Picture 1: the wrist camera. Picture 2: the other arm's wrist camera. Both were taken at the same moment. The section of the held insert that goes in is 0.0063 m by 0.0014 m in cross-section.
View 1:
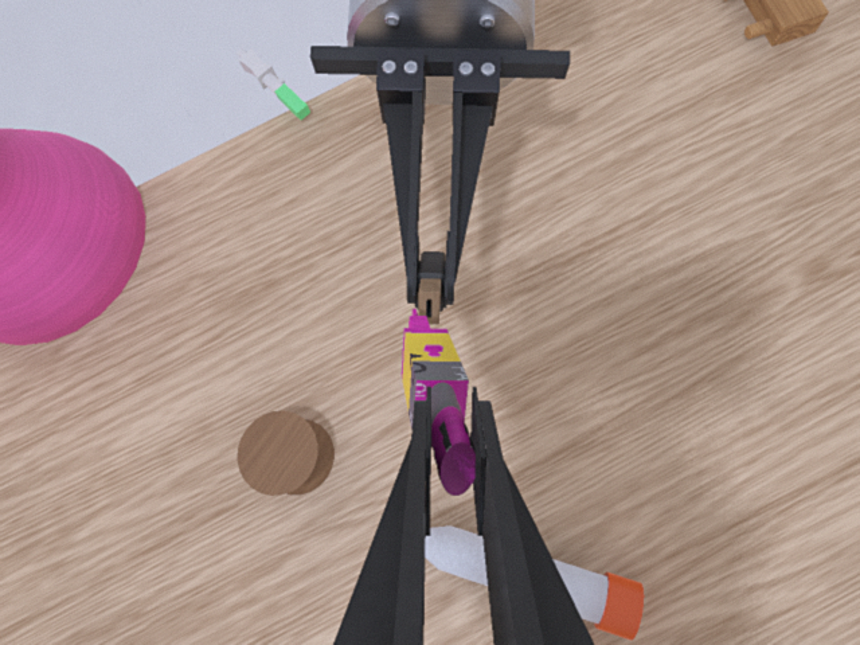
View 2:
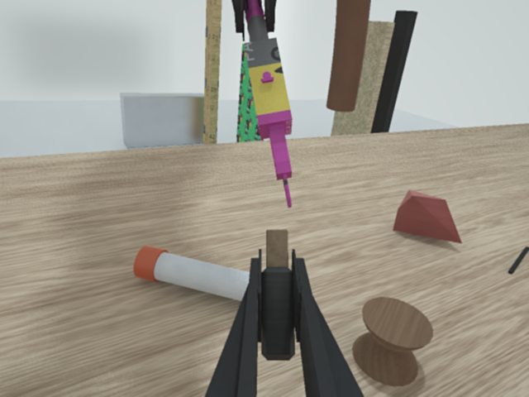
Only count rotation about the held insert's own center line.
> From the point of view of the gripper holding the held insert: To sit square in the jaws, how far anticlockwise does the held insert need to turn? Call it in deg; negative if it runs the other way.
+4

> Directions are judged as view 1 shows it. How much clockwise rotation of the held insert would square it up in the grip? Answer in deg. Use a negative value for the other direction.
-4

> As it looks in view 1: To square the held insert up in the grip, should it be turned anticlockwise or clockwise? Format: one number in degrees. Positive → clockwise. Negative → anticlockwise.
-4
